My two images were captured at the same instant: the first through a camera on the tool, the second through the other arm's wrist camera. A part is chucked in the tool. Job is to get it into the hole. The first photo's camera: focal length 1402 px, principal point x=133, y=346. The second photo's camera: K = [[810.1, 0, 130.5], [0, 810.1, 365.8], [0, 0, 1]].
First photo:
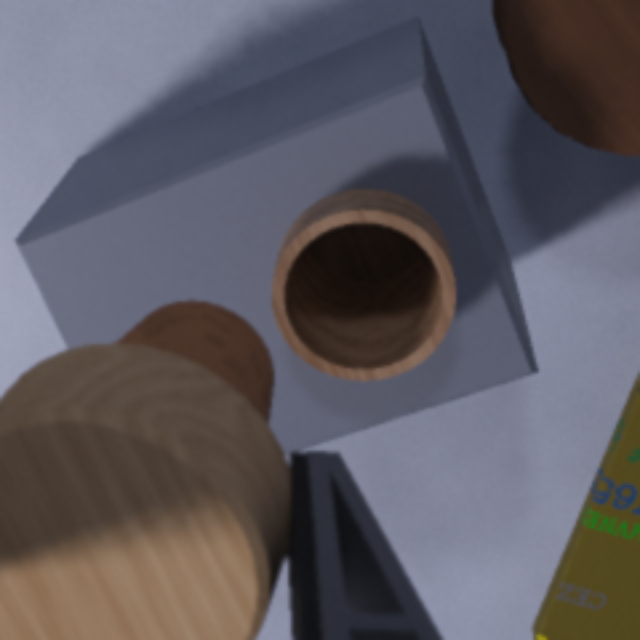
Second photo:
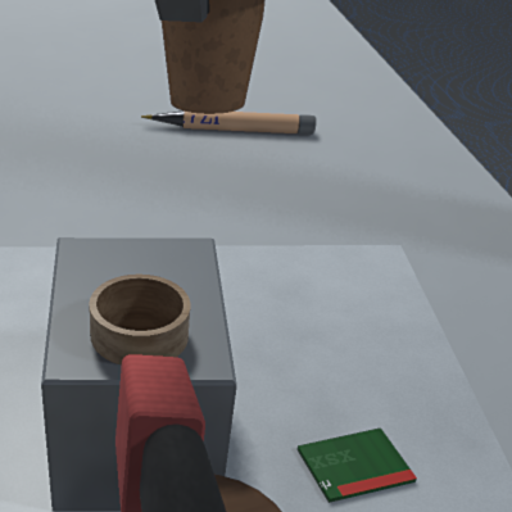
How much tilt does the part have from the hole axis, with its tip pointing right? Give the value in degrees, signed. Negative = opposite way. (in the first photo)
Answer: 7

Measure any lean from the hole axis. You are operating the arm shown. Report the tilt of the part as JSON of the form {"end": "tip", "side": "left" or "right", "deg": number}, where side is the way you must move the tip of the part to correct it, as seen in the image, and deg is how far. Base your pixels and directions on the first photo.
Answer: {"end": "tip", "side": "left", "deg": 7}

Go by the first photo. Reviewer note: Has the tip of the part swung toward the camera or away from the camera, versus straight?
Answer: The tip has swung 5° toward the camera.

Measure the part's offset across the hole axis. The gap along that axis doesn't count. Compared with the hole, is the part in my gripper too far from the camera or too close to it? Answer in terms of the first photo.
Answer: It's too close to the camera.
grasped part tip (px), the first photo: x=199, y=370
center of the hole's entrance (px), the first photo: x=362, y=297
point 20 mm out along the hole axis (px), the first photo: x=360, y=346
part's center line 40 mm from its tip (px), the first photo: x=100, y=554
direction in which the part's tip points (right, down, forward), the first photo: [0.28, -0.44, 0.86]
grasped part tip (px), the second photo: x=207, y=103
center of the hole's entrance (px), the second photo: x=139, y=303
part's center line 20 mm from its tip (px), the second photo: x=211, y=18
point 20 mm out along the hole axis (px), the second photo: x=141, y=243
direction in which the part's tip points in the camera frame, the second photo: [0.00, 0.83, 0.55]
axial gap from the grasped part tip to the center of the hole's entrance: 52.6 mm
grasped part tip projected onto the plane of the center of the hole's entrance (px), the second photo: x=194, y=275
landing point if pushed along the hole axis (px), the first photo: x=240, y=236

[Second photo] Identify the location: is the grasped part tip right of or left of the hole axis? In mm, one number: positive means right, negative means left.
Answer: 15.3

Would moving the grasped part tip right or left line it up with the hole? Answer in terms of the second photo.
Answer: left
